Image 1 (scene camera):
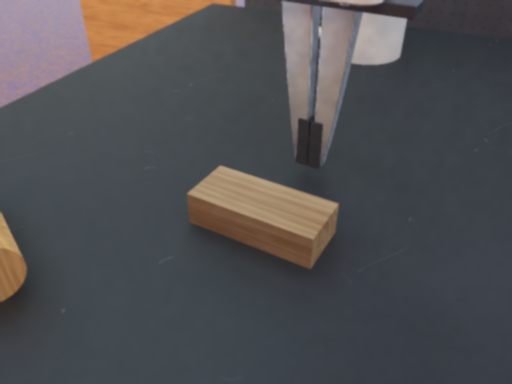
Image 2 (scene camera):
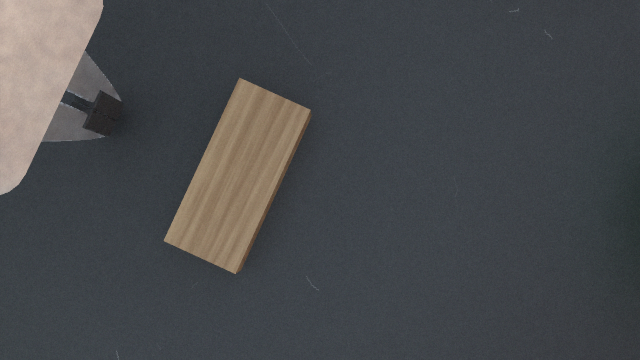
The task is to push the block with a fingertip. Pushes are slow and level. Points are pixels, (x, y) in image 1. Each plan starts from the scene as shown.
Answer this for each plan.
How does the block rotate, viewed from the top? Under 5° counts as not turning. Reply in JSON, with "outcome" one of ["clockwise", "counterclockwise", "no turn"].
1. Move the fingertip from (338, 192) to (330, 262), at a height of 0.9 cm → {"outcome": "clockwise"}
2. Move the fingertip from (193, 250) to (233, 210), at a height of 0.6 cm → {"outcome": "clockwise"}
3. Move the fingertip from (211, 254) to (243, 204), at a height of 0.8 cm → {"outcome": "clockwise"}
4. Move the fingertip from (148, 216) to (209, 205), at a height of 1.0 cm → {"outcome": "clockwise"}
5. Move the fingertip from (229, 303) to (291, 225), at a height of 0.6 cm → {"outcome": "counterclockwise"}
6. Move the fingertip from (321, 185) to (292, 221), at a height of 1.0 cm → {"outcome": "clockwise"}
